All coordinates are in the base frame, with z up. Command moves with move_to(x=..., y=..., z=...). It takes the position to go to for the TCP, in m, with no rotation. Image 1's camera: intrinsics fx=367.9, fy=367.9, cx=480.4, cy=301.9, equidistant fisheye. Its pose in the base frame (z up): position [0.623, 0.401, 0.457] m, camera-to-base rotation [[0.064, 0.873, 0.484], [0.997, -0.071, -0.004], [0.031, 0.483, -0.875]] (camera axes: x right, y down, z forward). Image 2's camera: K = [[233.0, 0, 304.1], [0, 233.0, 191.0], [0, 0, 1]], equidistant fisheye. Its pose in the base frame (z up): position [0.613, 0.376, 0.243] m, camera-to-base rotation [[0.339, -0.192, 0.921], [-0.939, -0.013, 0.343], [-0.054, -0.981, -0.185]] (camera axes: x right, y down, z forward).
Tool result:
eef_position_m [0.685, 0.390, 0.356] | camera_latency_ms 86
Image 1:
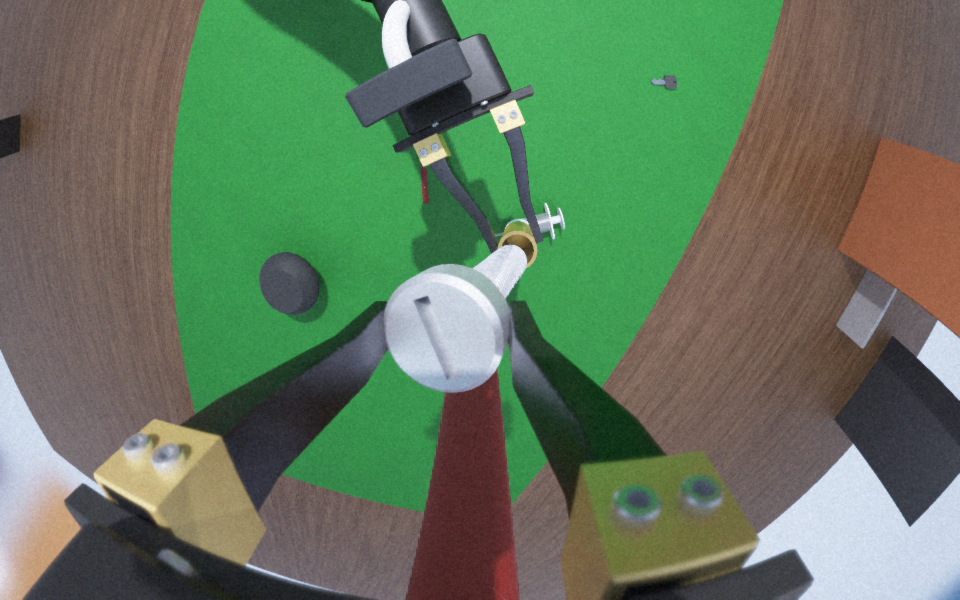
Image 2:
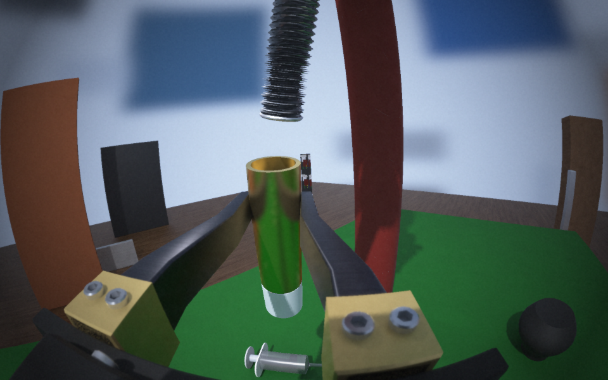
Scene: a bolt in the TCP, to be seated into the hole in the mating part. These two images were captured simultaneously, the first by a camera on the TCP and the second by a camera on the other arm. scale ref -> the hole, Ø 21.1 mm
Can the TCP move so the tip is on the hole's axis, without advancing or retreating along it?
move_to(x=0.683, y=0.394, z=0.356)
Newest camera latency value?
86 ms
